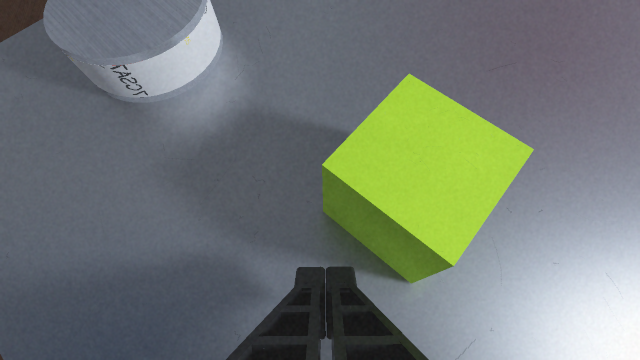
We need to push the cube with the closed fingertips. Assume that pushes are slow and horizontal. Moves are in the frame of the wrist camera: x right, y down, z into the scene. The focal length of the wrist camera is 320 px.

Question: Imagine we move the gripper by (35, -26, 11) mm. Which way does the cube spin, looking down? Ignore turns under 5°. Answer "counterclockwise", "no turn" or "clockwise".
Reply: counterclockwise

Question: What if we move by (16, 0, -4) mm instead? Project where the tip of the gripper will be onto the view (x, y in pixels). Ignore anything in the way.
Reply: (370, 293)

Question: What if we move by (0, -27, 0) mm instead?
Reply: (325, 215)

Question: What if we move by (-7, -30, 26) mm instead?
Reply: (309, 202)
